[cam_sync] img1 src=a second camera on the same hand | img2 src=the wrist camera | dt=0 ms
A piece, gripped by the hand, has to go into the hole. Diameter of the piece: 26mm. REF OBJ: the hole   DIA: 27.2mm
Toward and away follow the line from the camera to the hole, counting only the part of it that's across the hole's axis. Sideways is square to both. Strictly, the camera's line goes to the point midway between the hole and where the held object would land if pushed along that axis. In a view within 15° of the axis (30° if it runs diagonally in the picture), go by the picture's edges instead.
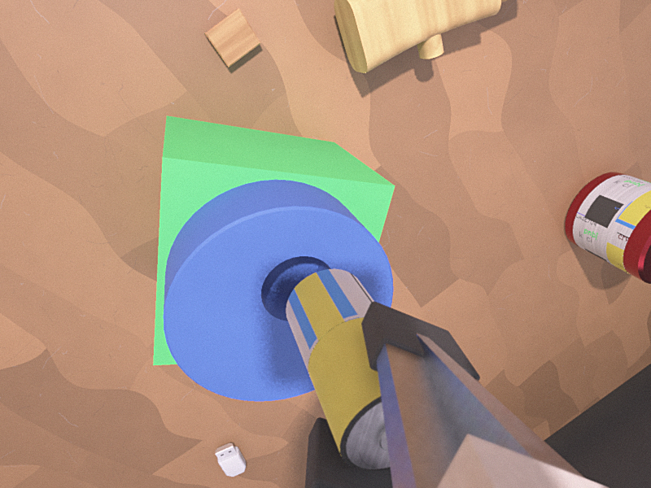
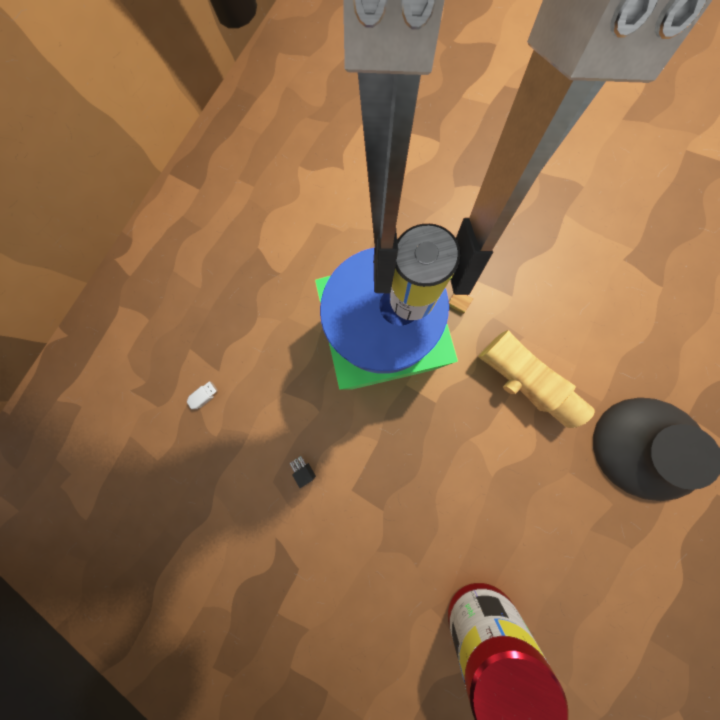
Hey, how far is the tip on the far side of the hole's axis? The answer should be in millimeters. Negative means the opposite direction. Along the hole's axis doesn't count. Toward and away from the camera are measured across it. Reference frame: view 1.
-2.8

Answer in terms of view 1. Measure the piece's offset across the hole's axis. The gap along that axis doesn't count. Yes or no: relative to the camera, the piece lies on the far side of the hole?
No

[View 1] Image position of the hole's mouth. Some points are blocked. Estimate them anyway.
[299, 290]

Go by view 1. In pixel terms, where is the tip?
[325, 303]

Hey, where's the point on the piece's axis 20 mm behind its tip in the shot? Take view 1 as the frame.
[347, 344]

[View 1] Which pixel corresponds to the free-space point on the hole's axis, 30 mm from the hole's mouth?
[324, 344]

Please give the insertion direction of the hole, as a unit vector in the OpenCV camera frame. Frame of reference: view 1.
[-0.31, -0.45, 0.83]

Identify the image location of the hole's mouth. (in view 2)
[400, 305]

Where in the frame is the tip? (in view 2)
[412, 298]

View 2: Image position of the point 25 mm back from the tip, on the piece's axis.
[418, 280]

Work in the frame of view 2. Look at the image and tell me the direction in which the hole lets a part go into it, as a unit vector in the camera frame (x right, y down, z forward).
[0.10, 0.11, 0.99]

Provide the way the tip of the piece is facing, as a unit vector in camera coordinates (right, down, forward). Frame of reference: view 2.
[0.10, 0.11, 0.99]

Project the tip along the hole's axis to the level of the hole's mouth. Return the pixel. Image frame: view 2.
[409, 307]

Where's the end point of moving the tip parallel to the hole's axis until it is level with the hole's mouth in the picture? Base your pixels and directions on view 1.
[310, 276]
